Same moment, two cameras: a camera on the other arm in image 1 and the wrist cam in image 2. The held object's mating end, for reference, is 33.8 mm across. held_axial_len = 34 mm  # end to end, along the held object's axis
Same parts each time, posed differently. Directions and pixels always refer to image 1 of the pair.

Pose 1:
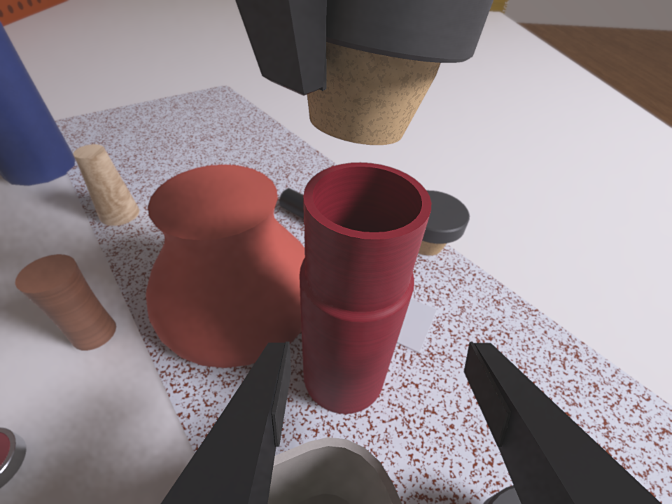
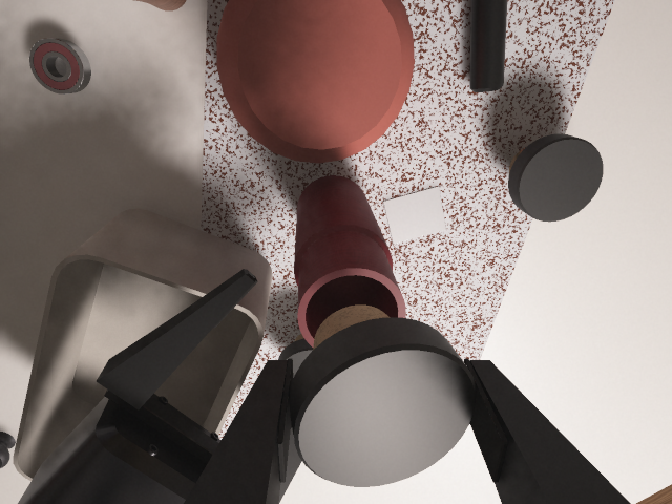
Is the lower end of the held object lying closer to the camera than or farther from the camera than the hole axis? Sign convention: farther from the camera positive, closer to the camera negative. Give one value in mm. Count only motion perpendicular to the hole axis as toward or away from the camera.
2.1
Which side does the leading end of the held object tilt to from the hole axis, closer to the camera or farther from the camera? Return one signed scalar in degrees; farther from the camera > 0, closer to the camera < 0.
-7
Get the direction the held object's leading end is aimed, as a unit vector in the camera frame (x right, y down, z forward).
[-0.16, 0.77, 0.62]

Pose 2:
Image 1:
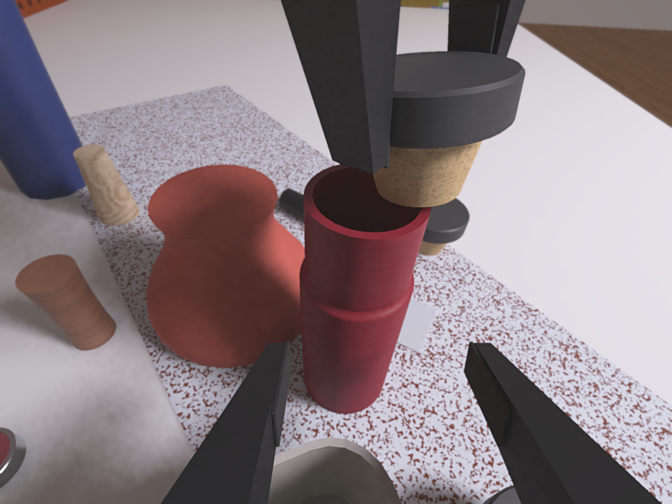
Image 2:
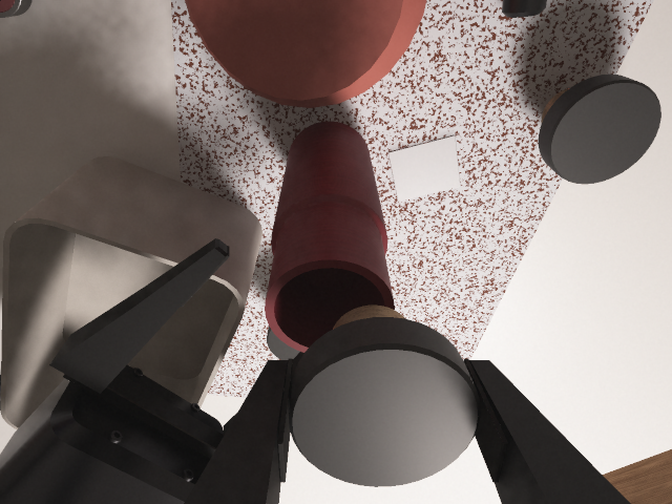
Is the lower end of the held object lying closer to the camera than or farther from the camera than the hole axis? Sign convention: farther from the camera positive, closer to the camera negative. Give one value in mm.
6.5
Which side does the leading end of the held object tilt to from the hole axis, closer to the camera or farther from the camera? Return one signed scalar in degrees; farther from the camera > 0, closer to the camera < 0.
-5
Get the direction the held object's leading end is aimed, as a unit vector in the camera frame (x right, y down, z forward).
[0.08, 0.79, 0.61]

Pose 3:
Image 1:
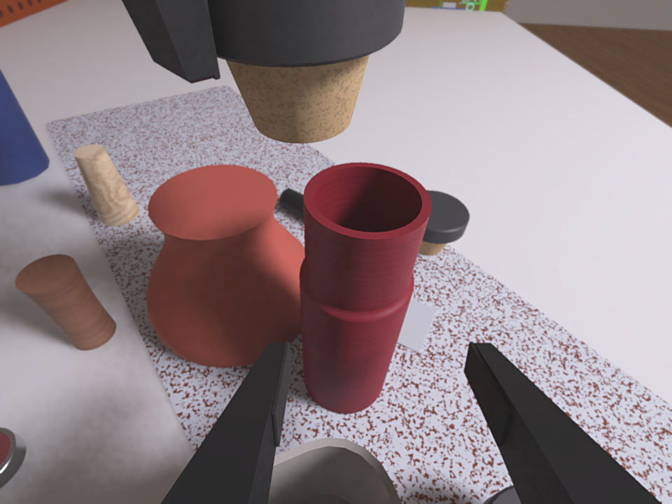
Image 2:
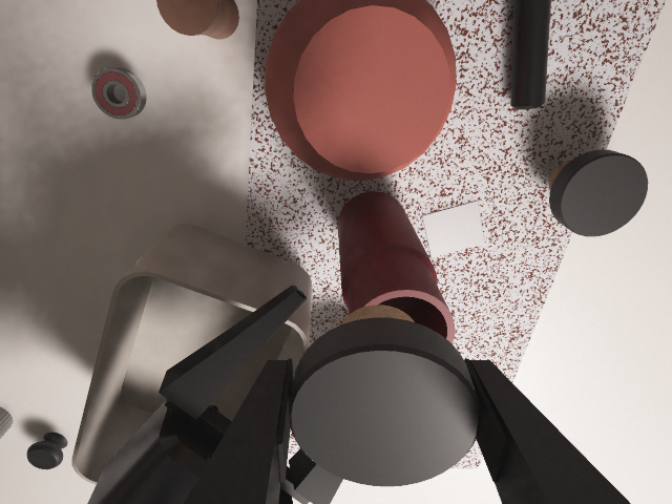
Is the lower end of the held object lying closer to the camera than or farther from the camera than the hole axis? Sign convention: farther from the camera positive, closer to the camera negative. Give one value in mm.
1.2
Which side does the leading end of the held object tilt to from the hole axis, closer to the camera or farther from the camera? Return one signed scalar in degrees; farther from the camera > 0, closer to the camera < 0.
4
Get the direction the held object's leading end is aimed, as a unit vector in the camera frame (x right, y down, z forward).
[0.00, 0.66, 0.75]

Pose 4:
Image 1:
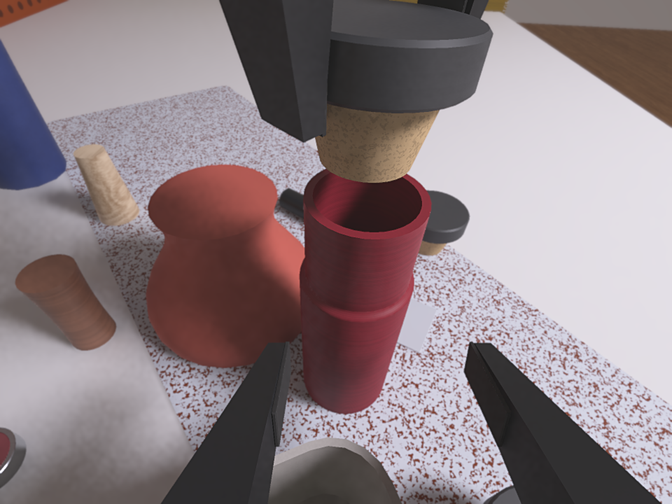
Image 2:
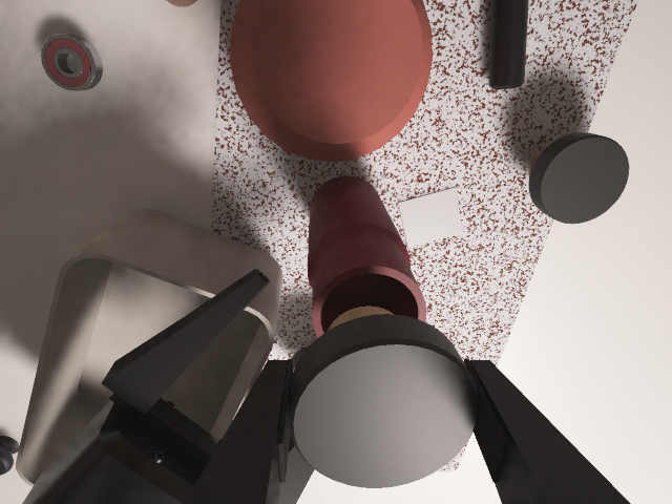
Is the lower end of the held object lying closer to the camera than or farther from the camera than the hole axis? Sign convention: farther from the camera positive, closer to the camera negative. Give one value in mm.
-2.4
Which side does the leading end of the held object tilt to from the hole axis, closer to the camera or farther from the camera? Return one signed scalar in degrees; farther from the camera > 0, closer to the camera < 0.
-2
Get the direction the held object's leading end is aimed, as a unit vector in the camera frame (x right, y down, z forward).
[-0.06, 0.73, 0.68]

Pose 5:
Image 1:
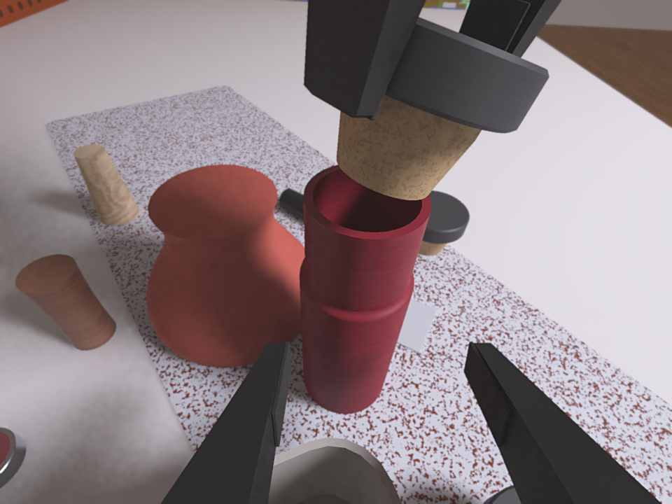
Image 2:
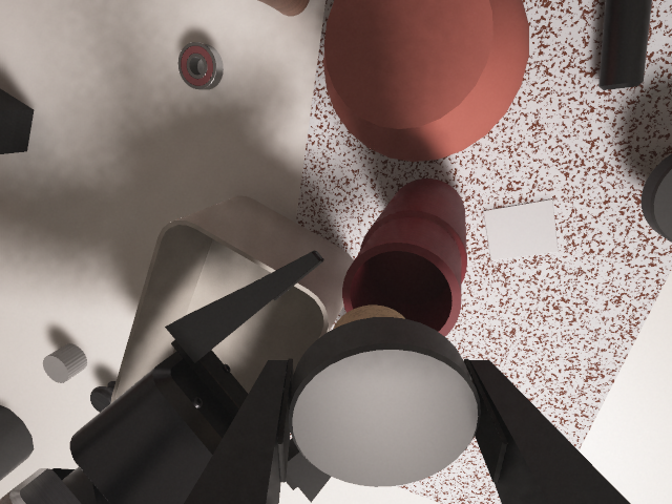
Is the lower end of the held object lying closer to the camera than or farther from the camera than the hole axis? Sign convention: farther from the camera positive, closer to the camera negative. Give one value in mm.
-10.0
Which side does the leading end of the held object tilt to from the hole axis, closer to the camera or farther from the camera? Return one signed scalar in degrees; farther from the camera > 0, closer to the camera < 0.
-11
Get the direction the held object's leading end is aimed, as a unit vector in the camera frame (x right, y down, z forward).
[-0.31, 0.77, 0.56]

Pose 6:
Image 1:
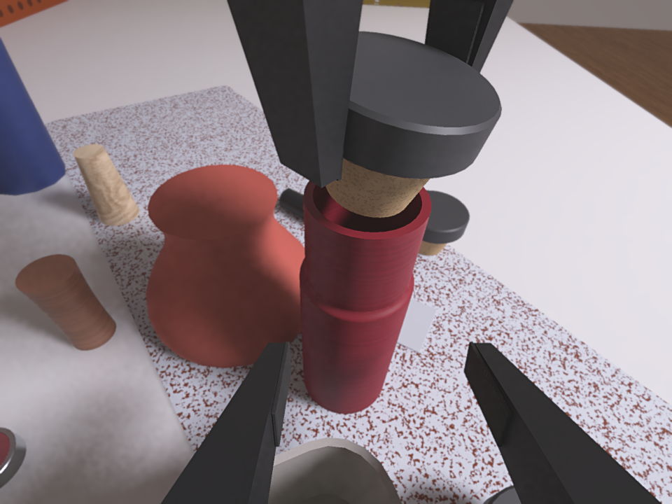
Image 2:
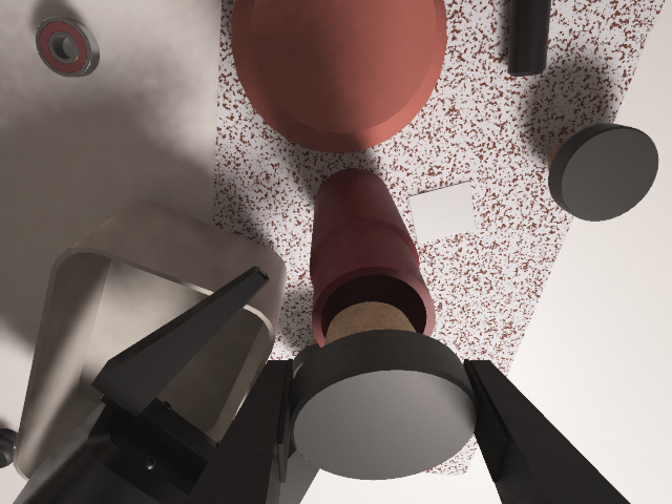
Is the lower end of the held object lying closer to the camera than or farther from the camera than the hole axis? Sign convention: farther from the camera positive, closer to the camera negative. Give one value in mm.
-2.2
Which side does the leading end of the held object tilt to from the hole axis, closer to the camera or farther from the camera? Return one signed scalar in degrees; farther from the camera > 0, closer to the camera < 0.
4
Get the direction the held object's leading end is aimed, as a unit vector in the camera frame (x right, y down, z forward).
[-0.18, 0.63, 0.75]
